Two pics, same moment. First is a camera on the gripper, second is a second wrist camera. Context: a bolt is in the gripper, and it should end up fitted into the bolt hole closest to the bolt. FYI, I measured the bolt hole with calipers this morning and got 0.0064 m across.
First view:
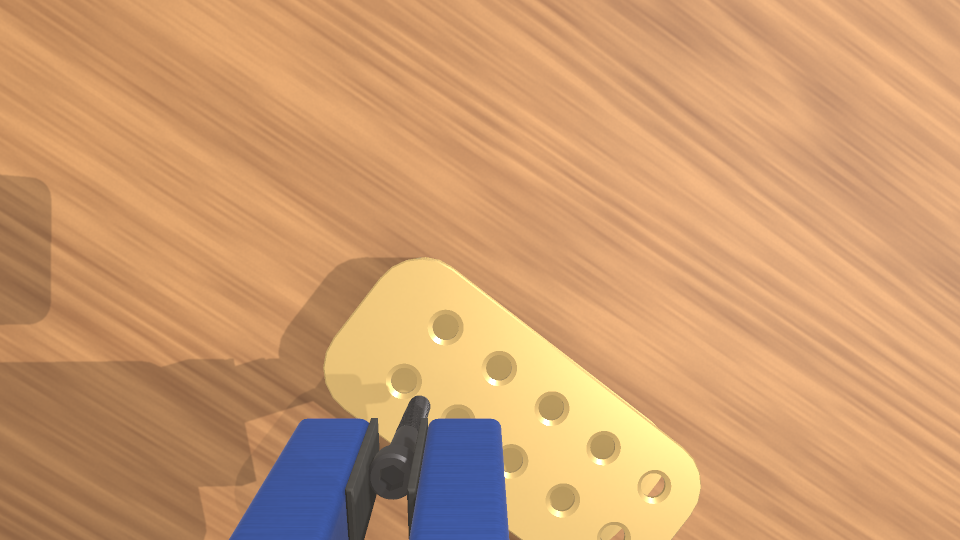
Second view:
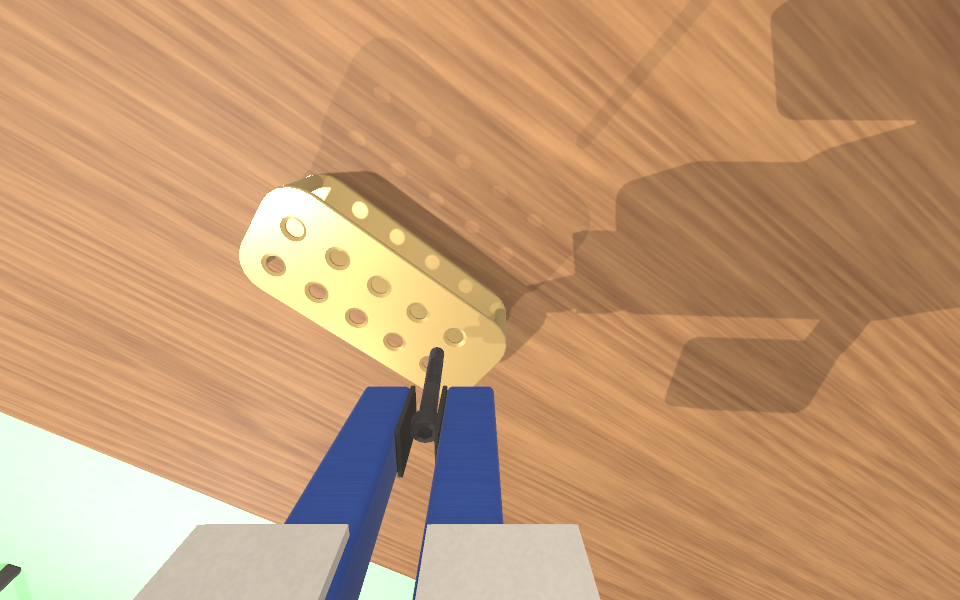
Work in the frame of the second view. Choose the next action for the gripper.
Tilt the bolt's back end 4° left and 4° to the far side, pivoting on its tip. Shift the bolt 4.9 mm right and 1.4 mm to the far side. Then slide it straight in.

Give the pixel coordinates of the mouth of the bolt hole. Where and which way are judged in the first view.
(403, 381)

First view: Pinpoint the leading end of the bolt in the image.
(419, 405)

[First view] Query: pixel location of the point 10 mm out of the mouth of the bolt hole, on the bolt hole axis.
(400, 391)

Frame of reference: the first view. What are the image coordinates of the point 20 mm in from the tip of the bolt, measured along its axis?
(406, 439)

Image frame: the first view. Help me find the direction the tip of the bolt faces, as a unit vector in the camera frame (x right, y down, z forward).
[0.02, -0.10, 0.99]

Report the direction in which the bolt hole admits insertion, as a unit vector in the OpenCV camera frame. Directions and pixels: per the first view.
[-0.06, -0.05, 1.00]

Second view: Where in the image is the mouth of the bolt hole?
(454, 337)

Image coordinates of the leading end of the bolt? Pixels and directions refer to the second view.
(437, 352)

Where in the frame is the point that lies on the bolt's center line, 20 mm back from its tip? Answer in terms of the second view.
(431, 390)

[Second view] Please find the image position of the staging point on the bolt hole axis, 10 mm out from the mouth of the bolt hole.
(451, 353)

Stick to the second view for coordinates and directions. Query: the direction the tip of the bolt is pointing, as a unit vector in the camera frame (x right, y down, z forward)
[-0.02, -0.42, 0.91]

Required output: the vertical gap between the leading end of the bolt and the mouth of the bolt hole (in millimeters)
13.4

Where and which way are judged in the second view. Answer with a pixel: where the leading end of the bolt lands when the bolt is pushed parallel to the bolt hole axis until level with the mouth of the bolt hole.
(442, 331)

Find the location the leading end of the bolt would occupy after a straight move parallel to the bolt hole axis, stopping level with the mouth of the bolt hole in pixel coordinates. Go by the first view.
(422, 391)
